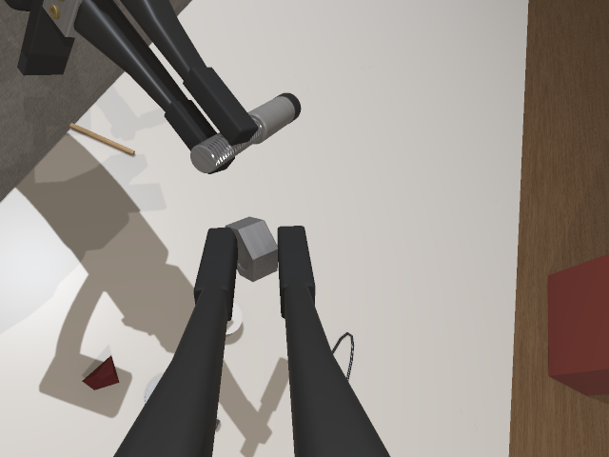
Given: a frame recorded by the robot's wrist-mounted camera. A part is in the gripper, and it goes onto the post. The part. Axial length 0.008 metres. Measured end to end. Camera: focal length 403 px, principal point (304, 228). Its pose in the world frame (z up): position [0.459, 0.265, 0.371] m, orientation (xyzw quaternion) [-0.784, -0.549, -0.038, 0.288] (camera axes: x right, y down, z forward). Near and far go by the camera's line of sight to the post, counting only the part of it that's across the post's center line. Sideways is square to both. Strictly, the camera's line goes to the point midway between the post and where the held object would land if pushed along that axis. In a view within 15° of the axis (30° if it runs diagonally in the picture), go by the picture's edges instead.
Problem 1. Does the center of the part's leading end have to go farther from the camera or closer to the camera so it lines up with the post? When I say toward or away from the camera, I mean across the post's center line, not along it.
farther
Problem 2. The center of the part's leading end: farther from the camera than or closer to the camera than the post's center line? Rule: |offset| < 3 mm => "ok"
closer
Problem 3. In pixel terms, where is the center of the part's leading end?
(264, 243)
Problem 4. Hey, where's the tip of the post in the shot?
(202, 160)
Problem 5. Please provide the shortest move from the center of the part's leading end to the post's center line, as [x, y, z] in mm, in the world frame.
[-28.0, -17.7, -2.2]
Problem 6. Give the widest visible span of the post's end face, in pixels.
30 px
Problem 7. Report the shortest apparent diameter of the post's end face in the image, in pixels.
22 px
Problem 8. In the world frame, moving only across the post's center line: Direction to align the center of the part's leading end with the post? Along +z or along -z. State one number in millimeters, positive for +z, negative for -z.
-2.2
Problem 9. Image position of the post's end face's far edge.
(194, 167)
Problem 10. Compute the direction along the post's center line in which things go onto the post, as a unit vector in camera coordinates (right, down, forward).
[0.37, -0.48, 0.79]
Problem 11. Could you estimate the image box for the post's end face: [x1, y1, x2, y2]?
[189, 145, 214, 173]
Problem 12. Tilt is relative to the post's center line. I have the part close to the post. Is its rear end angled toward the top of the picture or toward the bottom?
Top
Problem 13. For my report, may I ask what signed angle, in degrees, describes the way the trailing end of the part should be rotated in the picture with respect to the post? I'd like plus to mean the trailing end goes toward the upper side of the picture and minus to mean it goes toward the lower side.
-19.6°
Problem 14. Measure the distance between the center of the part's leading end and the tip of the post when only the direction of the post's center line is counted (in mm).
14.5 mm
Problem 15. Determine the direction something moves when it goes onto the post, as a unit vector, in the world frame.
[-0.49, 0.81, -0.32]
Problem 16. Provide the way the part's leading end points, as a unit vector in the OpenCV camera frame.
[0.81, -0.34, 0.48]
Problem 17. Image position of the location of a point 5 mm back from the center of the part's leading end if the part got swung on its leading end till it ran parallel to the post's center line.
(256, 251)
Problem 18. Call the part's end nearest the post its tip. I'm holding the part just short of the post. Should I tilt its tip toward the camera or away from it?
Away from the camera.
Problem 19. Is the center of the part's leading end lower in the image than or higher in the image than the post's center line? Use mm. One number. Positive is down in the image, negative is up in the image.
+31.8
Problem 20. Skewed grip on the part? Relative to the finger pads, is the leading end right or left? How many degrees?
right, 58.8°
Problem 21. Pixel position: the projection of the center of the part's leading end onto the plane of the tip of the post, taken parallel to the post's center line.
(283, 220)
